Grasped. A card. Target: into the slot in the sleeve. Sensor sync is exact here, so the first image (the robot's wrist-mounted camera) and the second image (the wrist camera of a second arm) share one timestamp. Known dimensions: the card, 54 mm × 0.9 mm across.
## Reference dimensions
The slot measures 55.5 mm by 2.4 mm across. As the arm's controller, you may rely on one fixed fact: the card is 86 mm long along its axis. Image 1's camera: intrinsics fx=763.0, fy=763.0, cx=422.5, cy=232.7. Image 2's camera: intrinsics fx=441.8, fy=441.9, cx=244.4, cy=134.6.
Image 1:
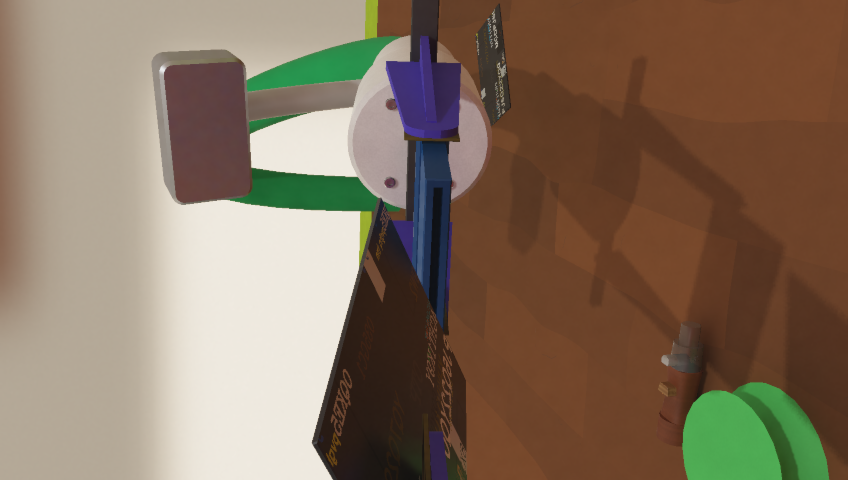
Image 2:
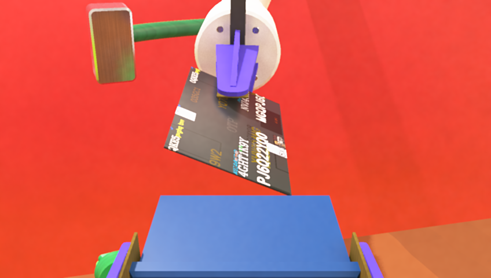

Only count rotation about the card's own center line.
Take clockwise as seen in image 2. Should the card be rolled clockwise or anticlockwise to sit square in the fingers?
Anticlockwise

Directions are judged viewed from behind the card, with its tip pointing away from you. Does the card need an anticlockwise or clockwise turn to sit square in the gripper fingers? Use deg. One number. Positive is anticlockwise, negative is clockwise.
-23

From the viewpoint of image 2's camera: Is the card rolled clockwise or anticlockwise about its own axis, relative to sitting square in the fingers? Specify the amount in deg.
Clockwise, 23°

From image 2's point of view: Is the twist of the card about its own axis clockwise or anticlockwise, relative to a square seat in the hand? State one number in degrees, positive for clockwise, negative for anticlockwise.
+23
